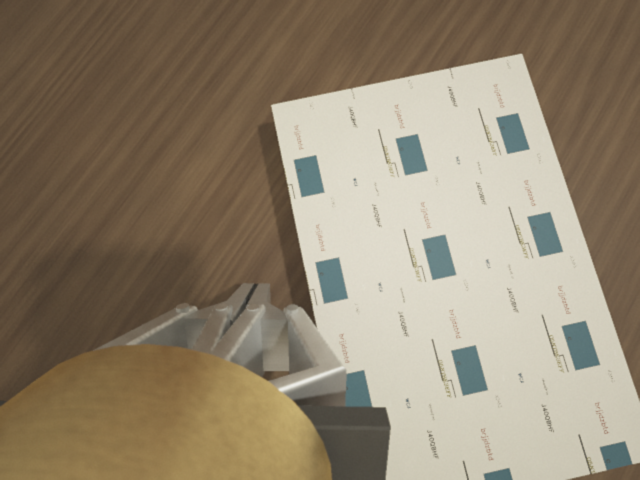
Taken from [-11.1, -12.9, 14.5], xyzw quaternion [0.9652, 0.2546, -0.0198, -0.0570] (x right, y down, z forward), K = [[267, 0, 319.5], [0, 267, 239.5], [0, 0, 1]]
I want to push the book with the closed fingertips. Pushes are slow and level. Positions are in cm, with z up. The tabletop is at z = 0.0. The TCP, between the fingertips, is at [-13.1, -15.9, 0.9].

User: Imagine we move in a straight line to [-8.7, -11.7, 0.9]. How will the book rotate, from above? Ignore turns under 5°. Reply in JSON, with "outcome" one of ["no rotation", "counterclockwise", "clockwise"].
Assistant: {"outcome": "no rotation"}

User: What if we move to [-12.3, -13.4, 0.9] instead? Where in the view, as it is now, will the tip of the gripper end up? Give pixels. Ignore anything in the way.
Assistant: [297, 268]

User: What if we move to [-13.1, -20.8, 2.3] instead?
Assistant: [190, 409]

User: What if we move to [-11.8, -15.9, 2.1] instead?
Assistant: [277, 323]

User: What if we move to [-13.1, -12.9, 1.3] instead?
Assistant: [287, 251]

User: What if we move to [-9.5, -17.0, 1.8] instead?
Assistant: [308, 368]
